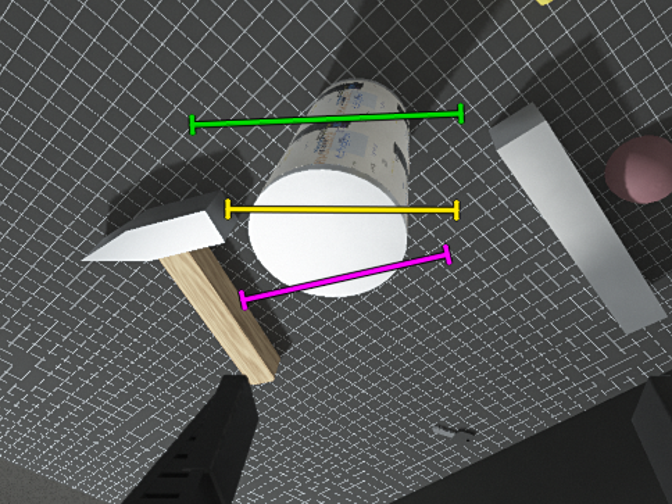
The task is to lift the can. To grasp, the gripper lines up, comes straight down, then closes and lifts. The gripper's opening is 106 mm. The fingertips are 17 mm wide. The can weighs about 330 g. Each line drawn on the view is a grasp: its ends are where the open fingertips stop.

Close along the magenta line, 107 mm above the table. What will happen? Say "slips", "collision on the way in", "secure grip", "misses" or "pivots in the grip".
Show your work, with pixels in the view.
Open fingertips: (243, 300) and (447, 254)
Way in: clear.
The fingers overlap it by 15 mm from their tips.
They meet a corner or a slope.
That's too steep for friction to hold.
Answer: slips
